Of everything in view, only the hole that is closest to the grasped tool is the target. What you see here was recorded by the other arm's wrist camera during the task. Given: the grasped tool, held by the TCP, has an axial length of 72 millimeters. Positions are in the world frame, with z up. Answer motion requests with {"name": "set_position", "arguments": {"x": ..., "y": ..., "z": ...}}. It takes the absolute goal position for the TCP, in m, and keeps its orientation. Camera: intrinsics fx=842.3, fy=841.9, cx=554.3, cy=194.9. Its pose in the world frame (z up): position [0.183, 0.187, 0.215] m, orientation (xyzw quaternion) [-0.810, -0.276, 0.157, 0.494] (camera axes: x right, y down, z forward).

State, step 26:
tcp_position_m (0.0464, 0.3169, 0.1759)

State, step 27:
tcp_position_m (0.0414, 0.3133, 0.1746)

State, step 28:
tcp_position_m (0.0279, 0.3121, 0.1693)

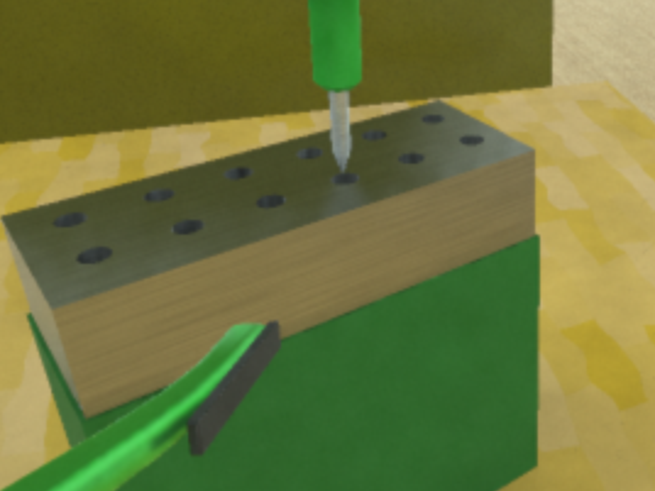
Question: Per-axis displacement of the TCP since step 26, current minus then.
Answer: (-0.0185, -0.0048, -0.0066)
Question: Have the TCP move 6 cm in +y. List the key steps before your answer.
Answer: Now at (0.0279, 0.3121, 0.1693)
Move by (0.0000, 0.0600, 0.0000)
x: 0.0279 + 0.0000 = 0.0279
y: 0.3121 + 0.0600 = 0.3721
z: 0.1693 + 0.0000 = 0.1693
Answer: {"name": "set_position", "arguments": {"x": 0.0279, "y": 0.3721, "z": 0.1693}}
